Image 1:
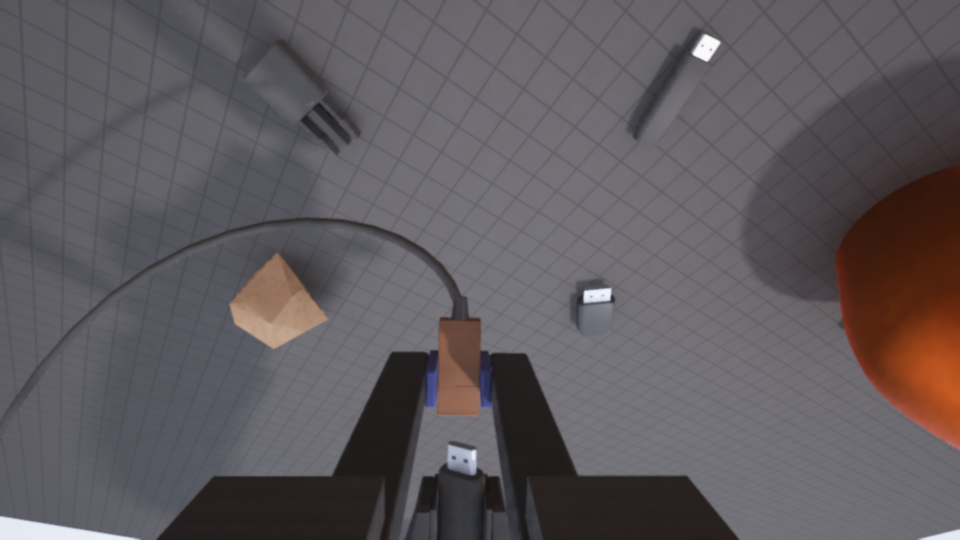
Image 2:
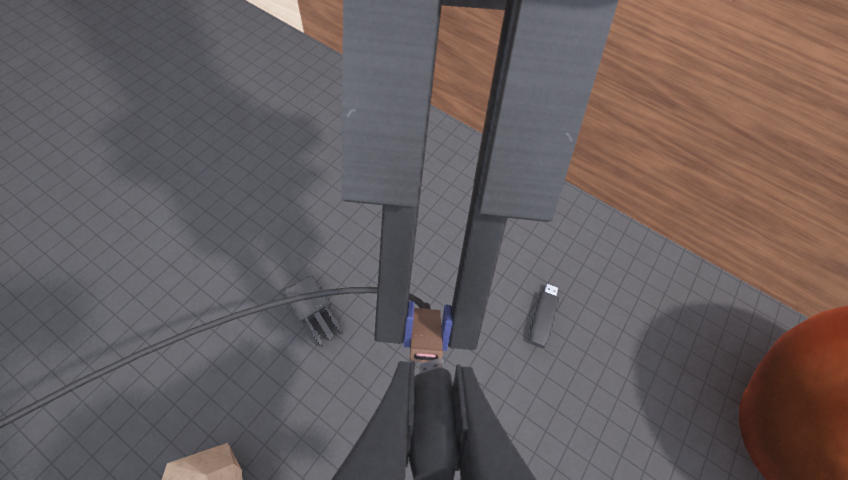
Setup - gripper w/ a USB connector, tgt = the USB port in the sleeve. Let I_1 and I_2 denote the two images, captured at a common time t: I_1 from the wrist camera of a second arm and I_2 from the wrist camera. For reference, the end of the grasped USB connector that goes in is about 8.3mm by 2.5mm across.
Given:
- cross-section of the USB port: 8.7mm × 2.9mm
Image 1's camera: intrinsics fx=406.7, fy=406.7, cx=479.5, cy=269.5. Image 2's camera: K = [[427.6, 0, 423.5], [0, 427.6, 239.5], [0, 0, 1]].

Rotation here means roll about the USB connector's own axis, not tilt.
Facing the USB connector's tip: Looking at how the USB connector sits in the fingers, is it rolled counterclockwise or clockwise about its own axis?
clockwise
